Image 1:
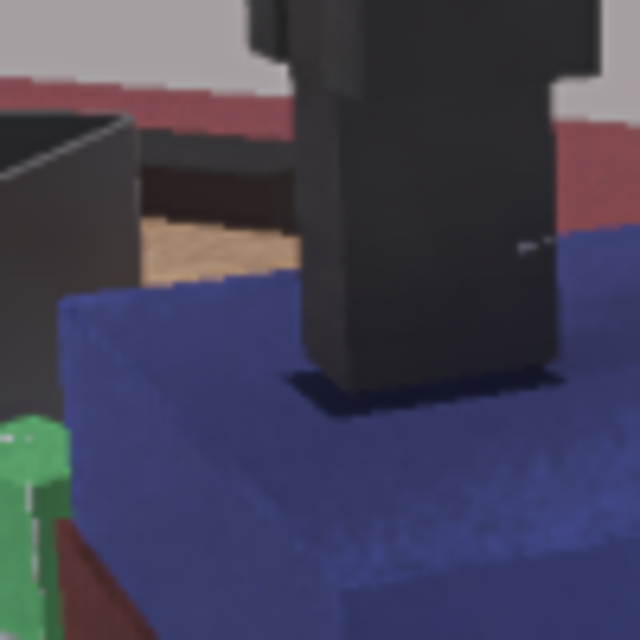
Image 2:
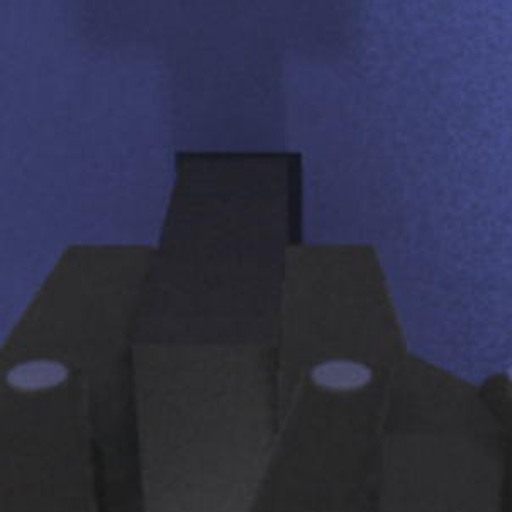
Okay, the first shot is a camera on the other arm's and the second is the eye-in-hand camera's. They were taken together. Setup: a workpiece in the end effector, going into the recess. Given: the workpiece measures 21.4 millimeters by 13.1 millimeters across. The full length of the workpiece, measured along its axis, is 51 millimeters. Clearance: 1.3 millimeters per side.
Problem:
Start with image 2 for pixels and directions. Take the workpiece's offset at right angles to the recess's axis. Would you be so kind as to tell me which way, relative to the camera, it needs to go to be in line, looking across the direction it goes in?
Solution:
Away from the camera
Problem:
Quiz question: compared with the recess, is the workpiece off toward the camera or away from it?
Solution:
Toward it
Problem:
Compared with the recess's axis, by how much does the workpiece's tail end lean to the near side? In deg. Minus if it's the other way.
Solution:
-0.2
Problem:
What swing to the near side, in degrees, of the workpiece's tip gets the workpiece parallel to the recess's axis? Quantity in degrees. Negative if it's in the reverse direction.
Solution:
-0.2
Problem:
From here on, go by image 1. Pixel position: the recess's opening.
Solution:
[422, 379]
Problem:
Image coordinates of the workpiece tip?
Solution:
[430, 359]
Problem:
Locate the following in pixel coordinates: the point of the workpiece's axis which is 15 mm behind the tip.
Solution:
[425, 208]
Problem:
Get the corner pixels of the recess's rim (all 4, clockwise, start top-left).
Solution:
[277, 375], [504, 342], [571, 383], [332, 420]
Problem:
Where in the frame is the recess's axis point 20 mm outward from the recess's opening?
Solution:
[415, 176]
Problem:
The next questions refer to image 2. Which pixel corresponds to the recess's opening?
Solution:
[241, 242]
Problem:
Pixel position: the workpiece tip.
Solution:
[236, 240]
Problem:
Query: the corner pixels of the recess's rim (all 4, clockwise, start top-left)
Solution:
[174, 152], [302, 152], [302, 326], [184, 326]
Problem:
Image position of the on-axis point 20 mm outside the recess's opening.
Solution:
[232, 308]
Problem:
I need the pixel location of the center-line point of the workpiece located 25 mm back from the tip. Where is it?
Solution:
[225, 326]
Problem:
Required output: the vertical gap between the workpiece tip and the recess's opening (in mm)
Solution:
2
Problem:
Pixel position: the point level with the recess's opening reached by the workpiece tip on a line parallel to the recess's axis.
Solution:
[237, 235]
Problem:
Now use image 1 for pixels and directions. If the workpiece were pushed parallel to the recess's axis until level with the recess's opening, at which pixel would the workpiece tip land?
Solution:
[430, 376]
